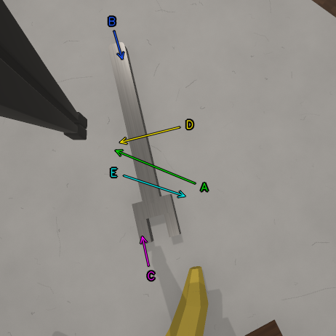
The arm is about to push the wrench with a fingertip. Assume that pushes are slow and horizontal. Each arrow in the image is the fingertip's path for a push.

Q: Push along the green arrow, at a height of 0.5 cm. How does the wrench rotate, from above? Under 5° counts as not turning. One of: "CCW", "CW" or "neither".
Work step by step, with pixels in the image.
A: The push goes from (194, 183) to (116, 150).
In the image, it goes mostly left.
The center of mass is at (140, 146).
The push's line passes below the center of mass.
Pushing left, below the center of mass, turns it clockwise.
Answer: CW
